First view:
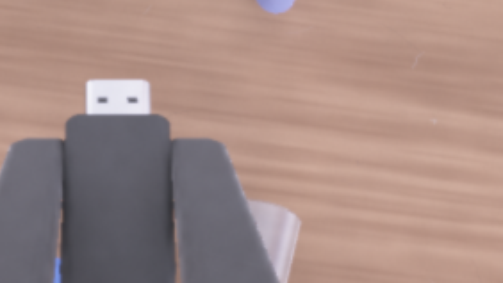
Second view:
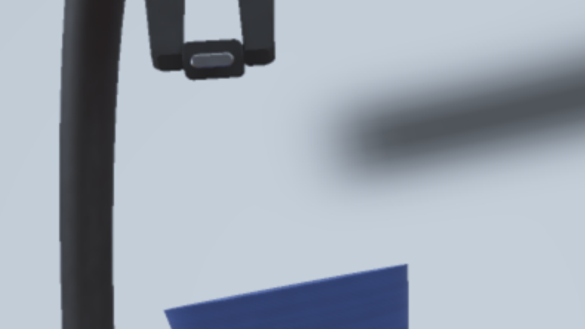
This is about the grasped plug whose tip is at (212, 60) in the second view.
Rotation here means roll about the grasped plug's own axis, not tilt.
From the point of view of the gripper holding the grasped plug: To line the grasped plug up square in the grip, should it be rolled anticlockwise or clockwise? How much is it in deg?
0°
